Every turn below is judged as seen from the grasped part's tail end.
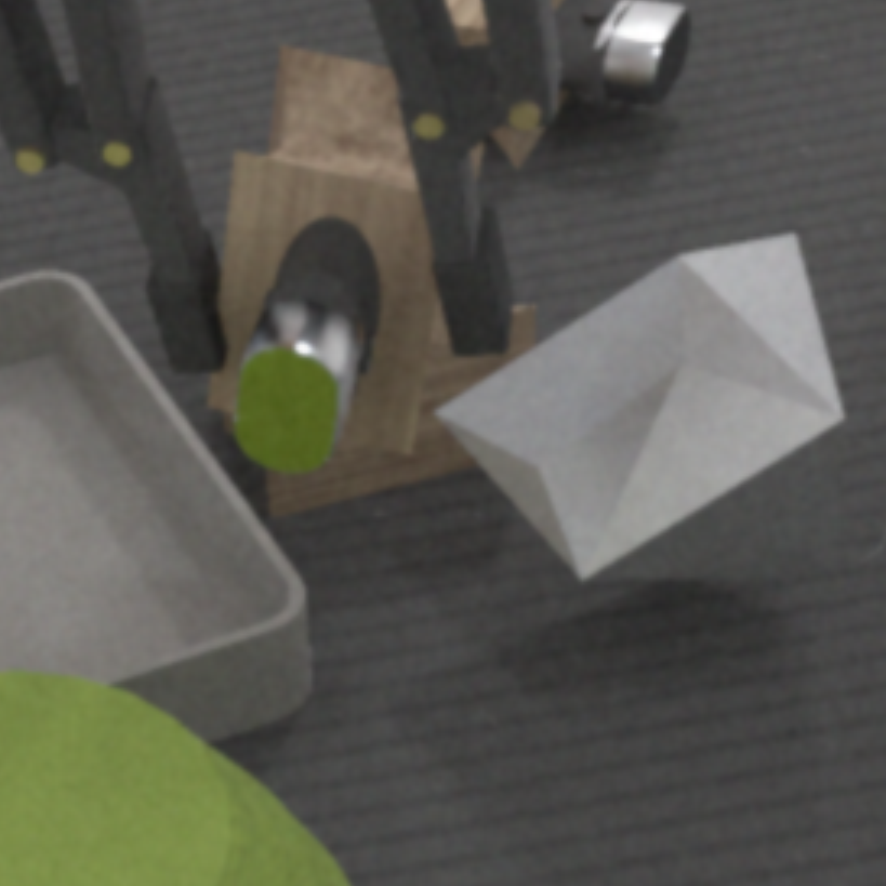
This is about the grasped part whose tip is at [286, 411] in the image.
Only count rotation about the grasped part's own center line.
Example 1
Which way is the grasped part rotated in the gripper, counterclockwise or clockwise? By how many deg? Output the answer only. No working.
counterclockwise, 17 degrees
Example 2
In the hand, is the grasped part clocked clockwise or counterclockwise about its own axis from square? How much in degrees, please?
counterclockwise, 17 degrees
